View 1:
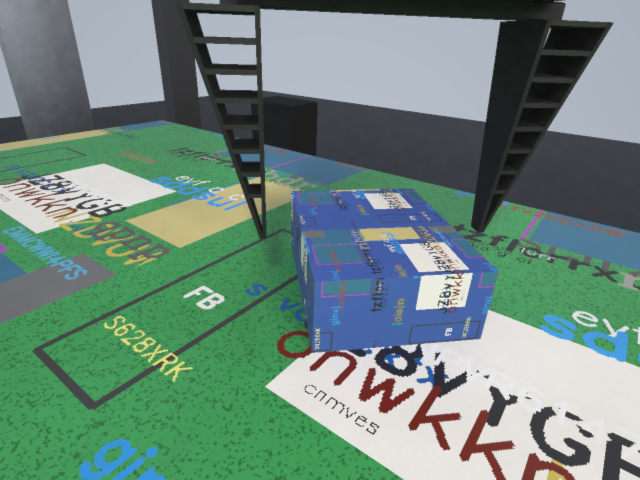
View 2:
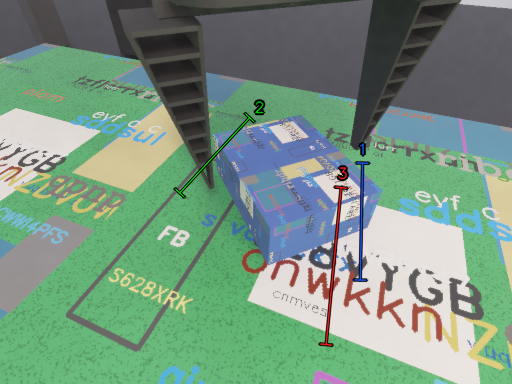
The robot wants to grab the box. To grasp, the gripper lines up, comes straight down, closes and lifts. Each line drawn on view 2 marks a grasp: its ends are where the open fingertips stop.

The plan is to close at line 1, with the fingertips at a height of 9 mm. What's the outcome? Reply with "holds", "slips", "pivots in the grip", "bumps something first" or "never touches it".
slips
